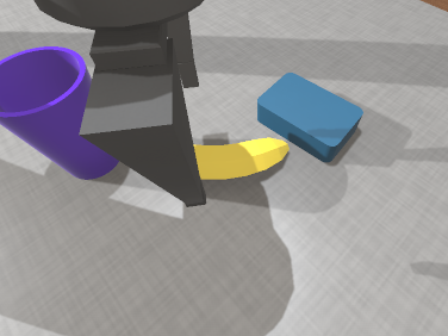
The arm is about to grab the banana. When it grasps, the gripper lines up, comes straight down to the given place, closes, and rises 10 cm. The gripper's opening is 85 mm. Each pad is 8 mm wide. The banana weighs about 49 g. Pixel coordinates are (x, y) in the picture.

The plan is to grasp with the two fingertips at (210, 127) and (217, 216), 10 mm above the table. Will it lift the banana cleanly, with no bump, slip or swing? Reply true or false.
true
